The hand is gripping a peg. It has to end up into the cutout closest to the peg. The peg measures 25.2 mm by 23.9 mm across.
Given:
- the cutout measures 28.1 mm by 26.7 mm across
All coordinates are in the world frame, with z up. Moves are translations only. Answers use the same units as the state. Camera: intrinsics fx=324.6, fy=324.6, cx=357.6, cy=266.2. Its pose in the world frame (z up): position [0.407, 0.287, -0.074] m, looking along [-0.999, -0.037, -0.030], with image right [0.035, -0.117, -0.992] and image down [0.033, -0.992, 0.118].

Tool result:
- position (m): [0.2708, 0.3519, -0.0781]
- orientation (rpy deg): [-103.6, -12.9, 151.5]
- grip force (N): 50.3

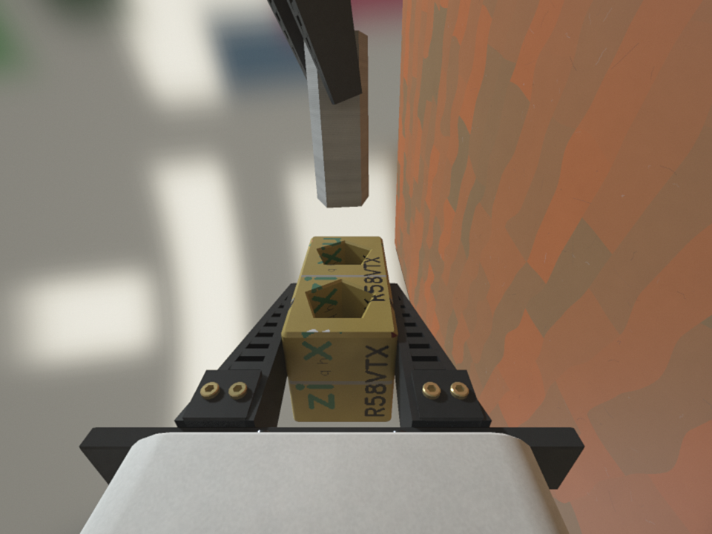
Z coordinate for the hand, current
-0.0781 m
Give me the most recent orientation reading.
[-103.6, -12.9, 151.5]
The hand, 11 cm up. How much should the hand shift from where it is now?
[0.0000, 0.0000, 0.1100]
